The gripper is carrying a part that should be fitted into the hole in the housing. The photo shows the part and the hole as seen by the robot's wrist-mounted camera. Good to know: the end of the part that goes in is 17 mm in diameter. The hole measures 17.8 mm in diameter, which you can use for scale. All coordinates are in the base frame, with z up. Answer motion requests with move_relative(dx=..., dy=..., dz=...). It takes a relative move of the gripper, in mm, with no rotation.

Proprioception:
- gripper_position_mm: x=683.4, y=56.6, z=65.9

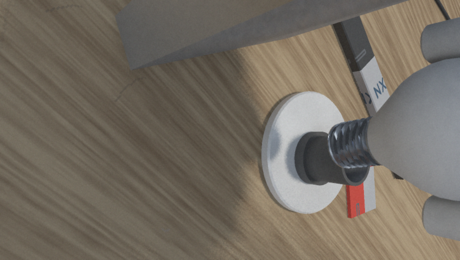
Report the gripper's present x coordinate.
683.4 mm
